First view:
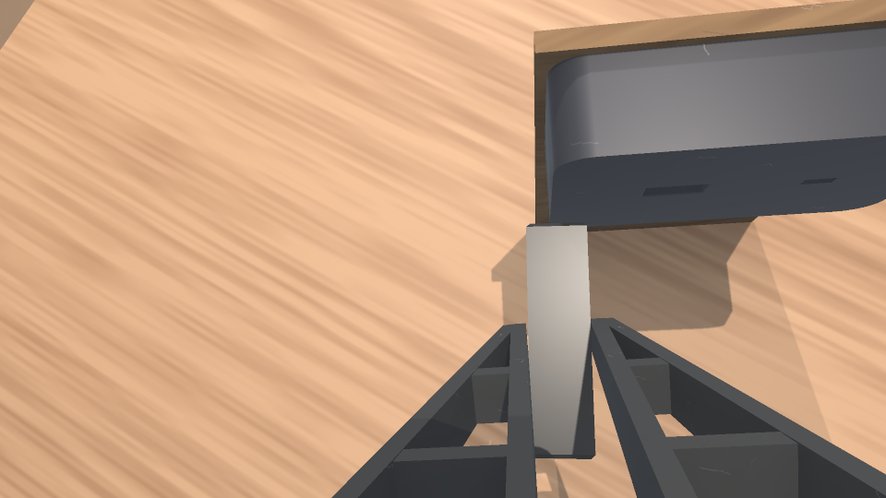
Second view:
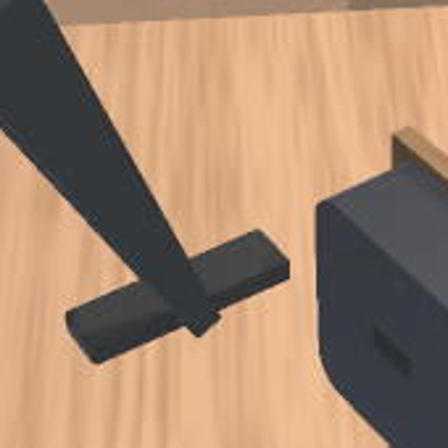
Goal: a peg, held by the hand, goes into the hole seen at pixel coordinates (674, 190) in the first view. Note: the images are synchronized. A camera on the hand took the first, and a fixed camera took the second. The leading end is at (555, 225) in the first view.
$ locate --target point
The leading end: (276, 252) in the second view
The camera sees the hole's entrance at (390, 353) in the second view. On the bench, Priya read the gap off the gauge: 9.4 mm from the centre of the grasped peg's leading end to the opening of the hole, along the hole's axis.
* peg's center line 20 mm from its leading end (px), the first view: (558, 323)
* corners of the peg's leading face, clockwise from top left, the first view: (530, 223), (582, 222), (581, 226), (530, 227)
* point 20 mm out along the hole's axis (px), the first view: (684, 280)
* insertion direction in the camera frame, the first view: [-0.03, -0.97, 0.22]
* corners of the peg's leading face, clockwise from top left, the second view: (263, 232), (289, 260), (290, 273), (264, 245)
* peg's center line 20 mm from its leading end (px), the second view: (191, 289)
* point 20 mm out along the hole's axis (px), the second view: (308, 394)
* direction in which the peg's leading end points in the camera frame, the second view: [0.85, -0.41, 0.33]
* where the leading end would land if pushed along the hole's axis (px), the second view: (314, 234)
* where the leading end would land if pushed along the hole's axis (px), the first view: (552, 181)
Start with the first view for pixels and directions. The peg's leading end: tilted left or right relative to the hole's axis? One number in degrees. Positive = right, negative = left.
2
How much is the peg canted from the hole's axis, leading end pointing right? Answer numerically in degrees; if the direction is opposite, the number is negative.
2
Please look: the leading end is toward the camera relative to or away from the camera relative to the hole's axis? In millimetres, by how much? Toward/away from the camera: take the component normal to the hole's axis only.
16.4 mm toward
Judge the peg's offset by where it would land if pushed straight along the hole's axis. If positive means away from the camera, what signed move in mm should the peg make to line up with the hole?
+16.4 mm
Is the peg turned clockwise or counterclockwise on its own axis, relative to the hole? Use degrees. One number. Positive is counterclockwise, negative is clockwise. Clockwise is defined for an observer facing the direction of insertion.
0
